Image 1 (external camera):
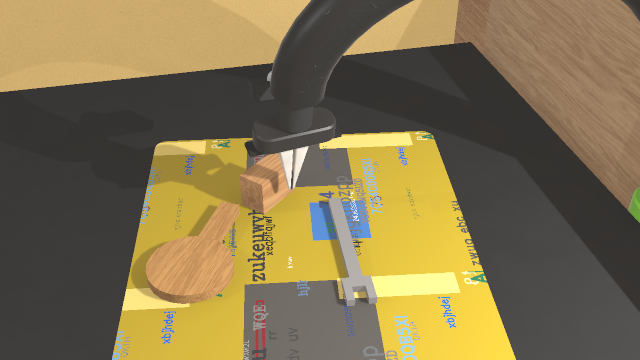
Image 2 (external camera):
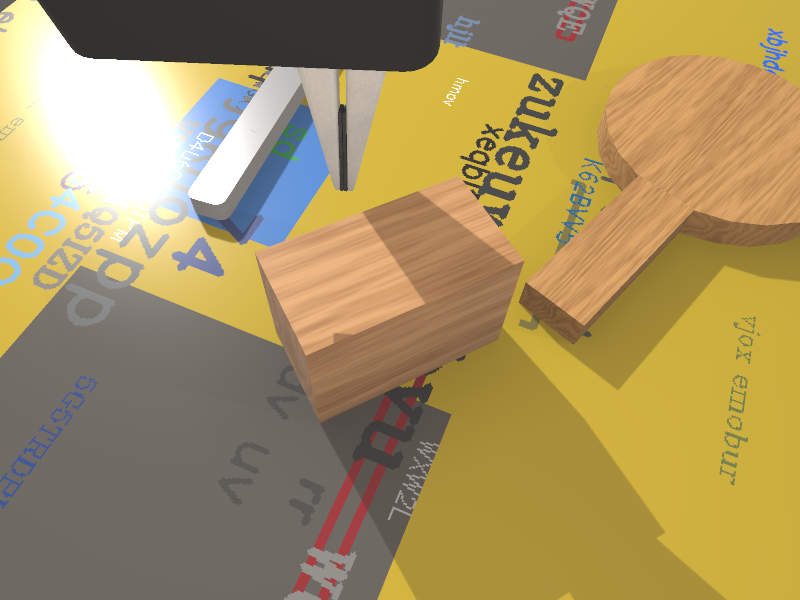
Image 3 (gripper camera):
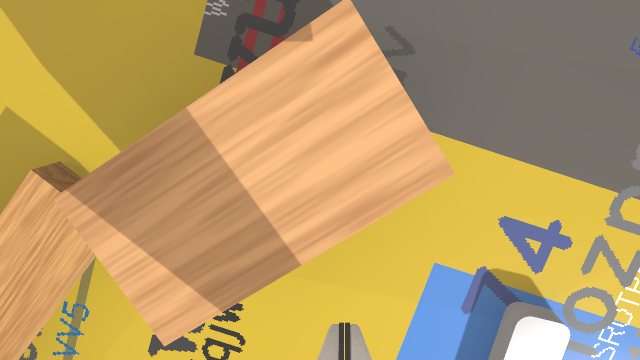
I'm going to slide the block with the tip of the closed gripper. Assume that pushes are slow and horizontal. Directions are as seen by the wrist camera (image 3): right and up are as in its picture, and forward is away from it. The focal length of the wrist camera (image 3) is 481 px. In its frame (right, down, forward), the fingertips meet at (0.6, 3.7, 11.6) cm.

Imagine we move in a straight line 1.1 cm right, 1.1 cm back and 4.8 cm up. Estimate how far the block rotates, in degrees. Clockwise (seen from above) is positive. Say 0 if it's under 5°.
-20

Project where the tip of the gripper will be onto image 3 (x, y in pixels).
(397, 128)
